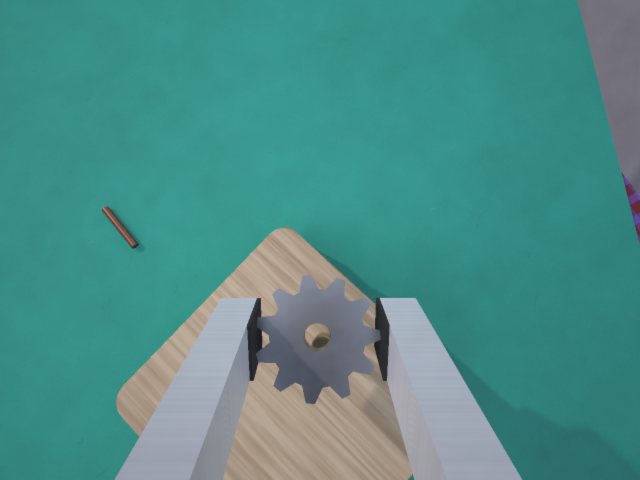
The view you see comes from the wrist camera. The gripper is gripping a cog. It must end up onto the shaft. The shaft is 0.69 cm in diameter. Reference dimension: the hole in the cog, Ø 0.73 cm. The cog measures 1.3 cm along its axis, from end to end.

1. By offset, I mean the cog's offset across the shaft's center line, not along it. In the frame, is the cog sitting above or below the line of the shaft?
Above

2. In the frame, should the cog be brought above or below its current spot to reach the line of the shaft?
Below

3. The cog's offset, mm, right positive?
-1 mm

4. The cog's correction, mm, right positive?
1 mm
